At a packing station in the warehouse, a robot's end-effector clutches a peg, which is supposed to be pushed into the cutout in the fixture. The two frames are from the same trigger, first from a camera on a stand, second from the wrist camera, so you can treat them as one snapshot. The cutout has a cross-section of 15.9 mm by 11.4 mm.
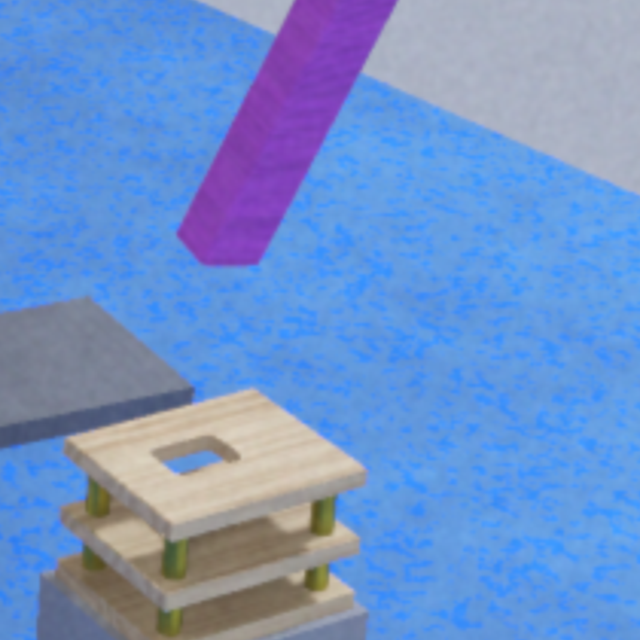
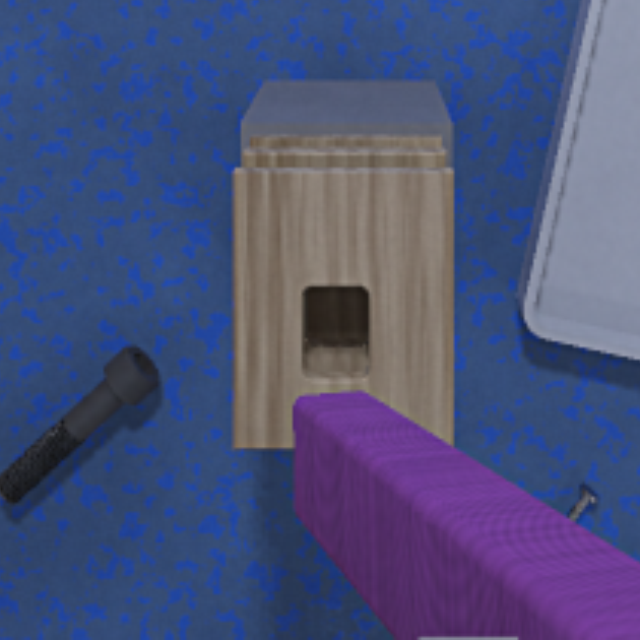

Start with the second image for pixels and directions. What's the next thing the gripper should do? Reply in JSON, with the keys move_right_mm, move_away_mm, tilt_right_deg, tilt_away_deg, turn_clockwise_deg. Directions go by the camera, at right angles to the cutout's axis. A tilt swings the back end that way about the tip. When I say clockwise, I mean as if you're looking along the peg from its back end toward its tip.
{"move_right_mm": -0.7, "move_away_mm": 0.6, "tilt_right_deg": -14, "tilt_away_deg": 14, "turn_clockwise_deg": 0}
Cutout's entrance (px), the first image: (195, 454)
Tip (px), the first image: (217, 248)
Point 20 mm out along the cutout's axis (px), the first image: (202, 365)
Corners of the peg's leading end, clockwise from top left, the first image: (172, 231), (232, 231), (261, 265), (202, 266)
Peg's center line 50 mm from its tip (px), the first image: (328, 35)
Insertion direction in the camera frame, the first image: [-0.01, 0.92, 0.39]
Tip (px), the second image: (333, 454)
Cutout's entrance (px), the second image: (335, 333)
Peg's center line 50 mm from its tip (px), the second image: (464, 571)
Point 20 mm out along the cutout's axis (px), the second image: (332, 380)
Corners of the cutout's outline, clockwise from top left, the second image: (302, 286), (369, 286), (369, 380), (302, 380)
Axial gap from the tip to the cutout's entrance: 45.5 mm
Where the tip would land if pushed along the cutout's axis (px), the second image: (340, 330)
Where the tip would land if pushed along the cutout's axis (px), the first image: (200, 455)
